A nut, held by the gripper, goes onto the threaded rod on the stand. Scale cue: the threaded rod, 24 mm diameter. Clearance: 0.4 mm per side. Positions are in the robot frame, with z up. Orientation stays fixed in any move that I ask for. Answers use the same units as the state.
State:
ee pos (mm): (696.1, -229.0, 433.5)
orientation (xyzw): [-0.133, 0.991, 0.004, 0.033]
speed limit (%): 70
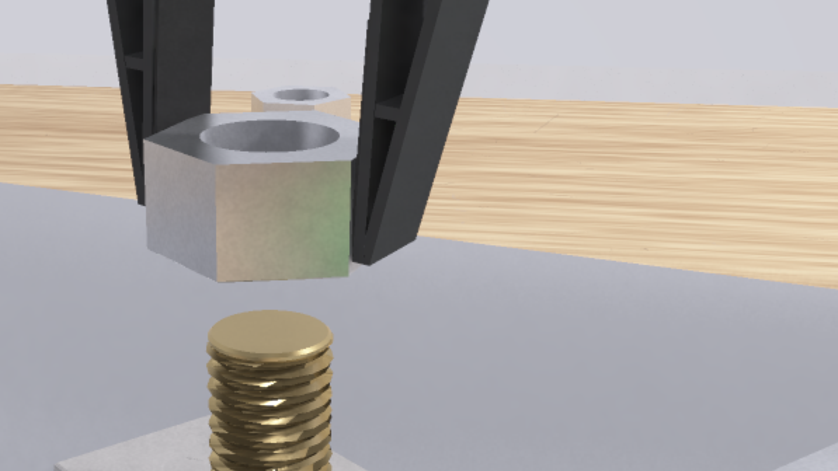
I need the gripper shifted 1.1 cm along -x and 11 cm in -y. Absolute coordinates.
(685.1, -339.0, 433.5)

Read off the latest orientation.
[-0.133, 0.991, 0.004, 0.033]
